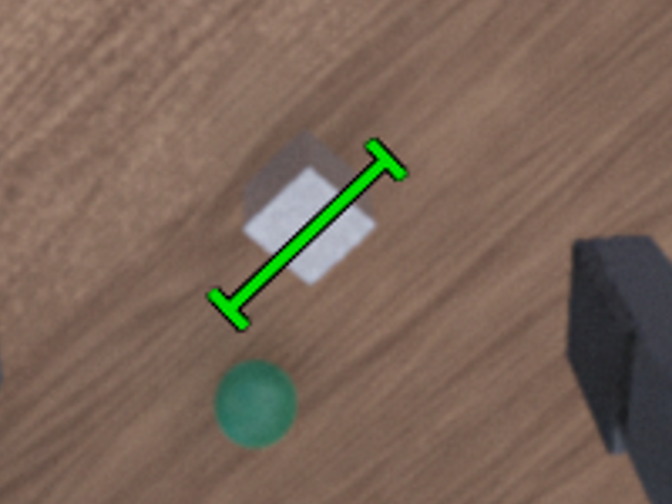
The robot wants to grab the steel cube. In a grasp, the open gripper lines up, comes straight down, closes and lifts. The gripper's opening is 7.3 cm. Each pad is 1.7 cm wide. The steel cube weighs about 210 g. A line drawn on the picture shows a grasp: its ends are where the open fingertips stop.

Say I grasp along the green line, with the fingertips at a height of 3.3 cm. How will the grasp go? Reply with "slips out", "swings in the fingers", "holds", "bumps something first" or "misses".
misses
